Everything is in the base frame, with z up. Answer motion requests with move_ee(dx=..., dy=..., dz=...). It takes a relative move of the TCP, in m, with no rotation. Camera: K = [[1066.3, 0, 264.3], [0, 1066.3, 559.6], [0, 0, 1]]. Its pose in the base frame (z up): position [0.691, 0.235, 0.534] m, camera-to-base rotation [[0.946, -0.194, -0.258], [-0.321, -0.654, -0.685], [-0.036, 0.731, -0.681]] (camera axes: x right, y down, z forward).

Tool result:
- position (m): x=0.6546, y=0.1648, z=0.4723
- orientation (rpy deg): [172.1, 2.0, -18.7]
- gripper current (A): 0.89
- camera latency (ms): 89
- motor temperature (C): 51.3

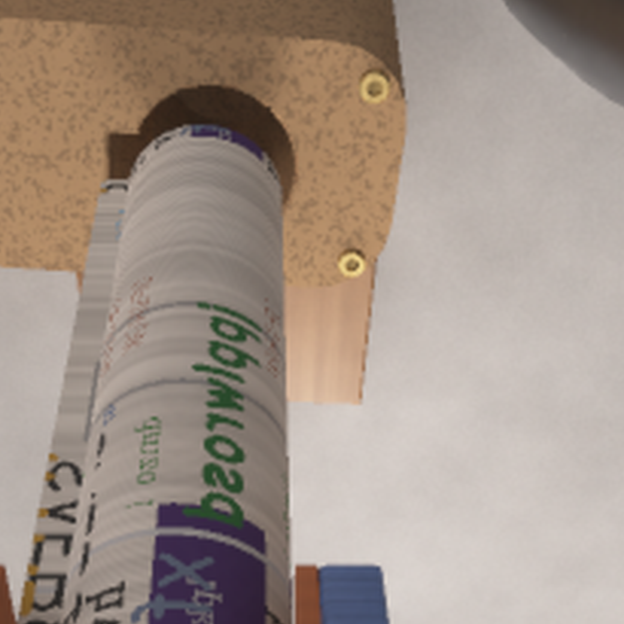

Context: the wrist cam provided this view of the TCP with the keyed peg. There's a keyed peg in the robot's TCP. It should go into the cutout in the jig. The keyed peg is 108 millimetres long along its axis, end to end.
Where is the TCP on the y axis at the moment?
0.1648
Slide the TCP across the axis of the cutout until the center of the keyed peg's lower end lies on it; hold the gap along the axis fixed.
move_ee(dx=-0.0004, dy=-0.0020, dz=0.0000)
